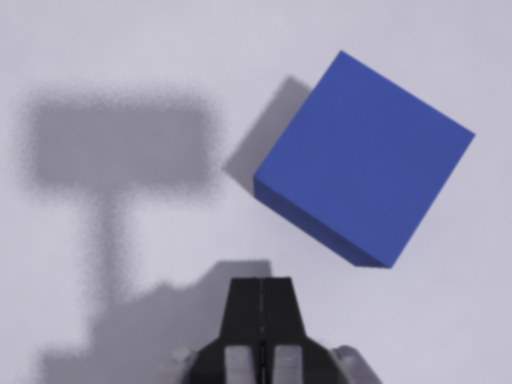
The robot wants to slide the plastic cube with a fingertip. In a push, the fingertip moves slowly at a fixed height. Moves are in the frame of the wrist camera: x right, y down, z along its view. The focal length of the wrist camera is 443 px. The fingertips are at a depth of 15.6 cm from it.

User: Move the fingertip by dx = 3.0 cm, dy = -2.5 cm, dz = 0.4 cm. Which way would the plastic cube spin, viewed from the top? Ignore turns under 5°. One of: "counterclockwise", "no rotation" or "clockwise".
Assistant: counterclockwise

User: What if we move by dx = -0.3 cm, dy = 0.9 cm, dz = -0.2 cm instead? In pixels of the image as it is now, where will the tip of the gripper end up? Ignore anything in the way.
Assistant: (253, 326)

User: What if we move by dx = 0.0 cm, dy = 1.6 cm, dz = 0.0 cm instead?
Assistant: (261, 345)

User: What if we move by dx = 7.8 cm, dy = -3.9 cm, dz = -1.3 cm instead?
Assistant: (503, 190)

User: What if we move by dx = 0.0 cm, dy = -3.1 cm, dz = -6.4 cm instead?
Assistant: (265, 224)
